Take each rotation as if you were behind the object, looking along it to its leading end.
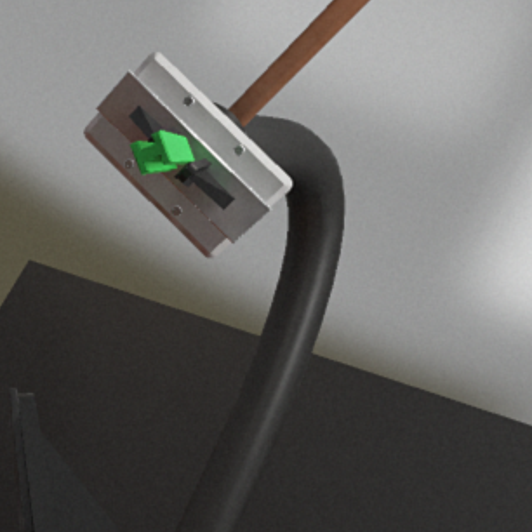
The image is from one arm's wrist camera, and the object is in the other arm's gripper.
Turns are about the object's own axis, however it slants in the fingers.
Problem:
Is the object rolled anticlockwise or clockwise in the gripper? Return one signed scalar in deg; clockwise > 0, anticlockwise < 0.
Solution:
-23
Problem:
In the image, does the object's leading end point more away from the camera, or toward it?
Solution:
toward
